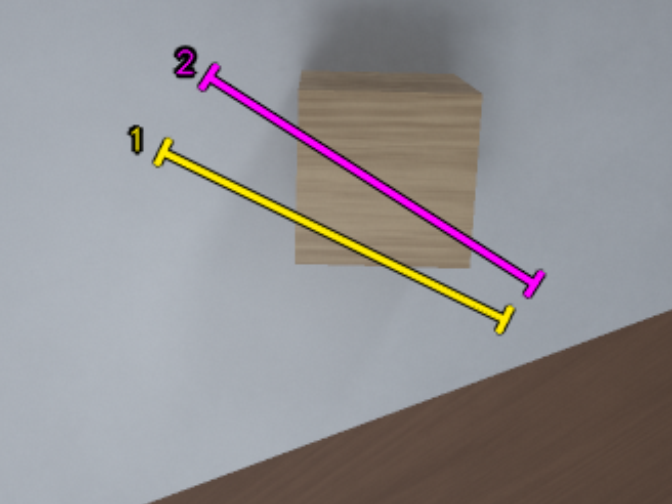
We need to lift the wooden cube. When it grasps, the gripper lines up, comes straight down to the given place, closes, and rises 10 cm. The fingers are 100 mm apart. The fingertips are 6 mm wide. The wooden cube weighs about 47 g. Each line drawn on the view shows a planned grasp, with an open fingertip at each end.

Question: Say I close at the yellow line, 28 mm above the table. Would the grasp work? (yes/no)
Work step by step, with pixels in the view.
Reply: Open fingertips: (163, 152) and (504, 319)
Way in: clear.
The fingers overlap it by 15 mm from their tips.
They meet a corner or a slope.
That's too steep for friction to hold.
Answer: no
